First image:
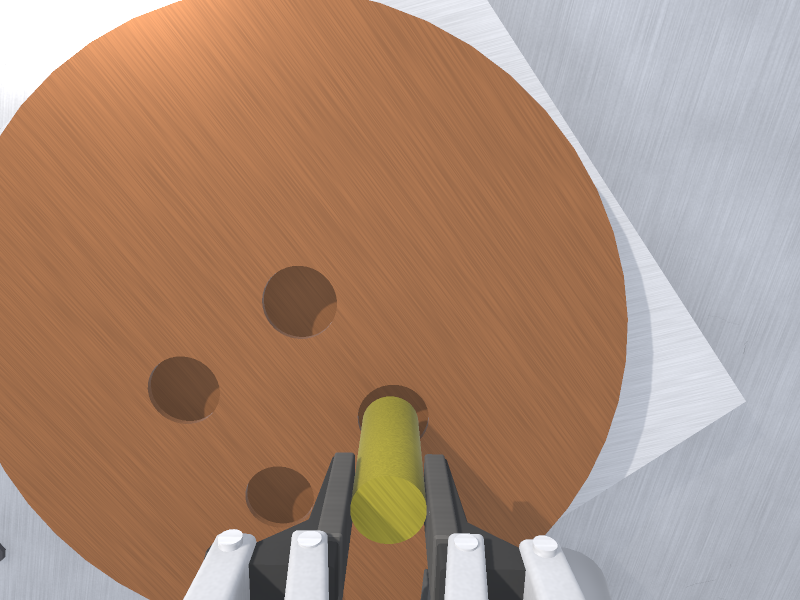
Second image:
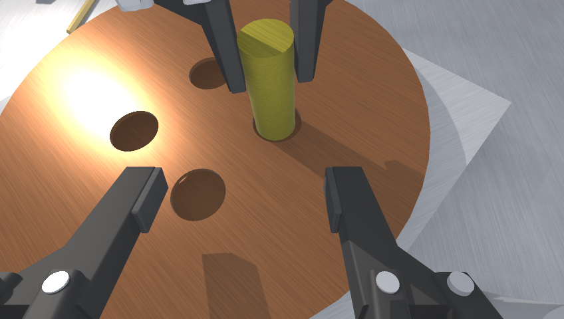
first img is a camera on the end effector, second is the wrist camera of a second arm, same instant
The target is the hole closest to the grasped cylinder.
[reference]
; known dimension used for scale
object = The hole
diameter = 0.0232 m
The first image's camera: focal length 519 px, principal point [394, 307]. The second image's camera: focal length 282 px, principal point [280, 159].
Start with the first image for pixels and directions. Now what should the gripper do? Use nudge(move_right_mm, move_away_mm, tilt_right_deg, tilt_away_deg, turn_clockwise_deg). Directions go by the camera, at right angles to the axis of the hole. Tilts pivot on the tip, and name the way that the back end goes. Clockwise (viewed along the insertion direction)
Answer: nudge(0.9, -1.4, 0, 0, 0)
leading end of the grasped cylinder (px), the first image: [390, 422]
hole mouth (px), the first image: [393, 418]
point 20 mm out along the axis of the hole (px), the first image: [392, 448]
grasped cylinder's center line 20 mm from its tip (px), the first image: [389, 452]
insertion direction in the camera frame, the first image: [0.00, -0.22, 0.97]
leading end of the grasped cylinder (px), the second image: [275, 123]
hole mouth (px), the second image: [277, 121]
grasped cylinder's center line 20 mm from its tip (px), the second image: [272, 95]
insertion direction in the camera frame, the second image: [0.05, 0.47, 0.88]
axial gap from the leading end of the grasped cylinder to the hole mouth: 0 mm
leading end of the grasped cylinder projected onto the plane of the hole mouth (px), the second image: [275, 124]
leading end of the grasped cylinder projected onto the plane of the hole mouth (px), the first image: [390, 422]
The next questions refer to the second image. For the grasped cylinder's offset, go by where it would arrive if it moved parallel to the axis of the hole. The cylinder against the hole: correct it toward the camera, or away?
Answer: away
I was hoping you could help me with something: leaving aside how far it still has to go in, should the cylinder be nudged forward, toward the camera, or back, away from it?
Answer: back
